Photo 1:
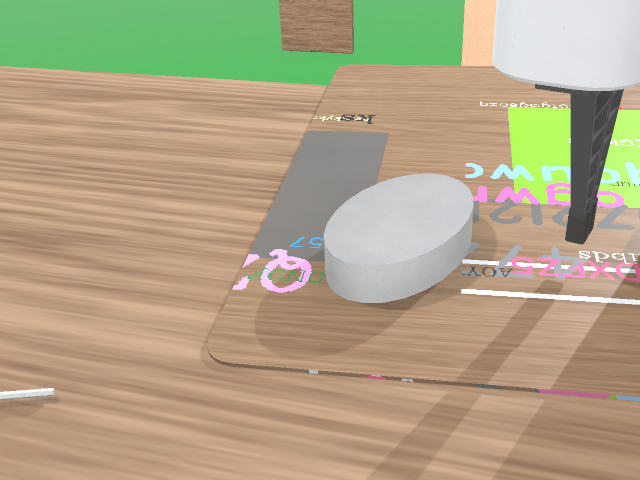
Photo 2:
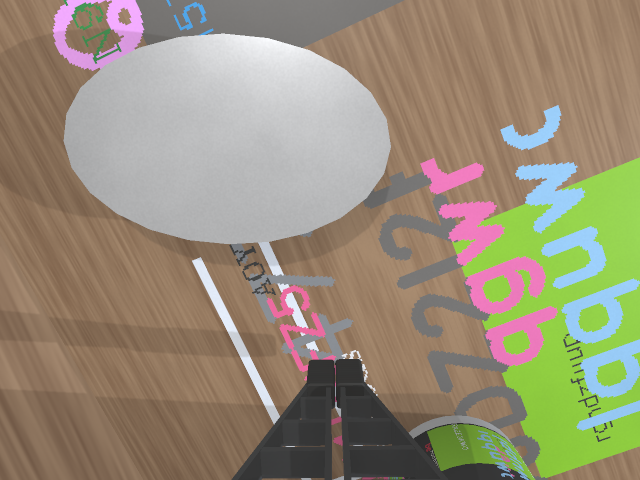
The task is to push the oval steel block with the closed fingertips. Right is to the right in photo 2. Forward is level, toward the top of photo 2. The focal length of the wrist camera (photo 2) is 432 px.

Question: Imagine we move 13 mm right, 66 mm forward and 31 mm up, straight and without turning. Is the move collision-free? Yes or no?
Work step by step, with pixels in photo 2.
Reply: Path of the gripper's tip: [335, 370] to [392, 188]
Height above the table: 14 mm to 45 mm
Nothing is in the way.
Answer: Yes

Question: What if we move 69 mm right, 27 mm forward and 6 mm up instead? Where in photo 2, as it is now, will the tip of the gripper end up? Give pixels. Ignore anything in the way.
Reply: [552, 305]
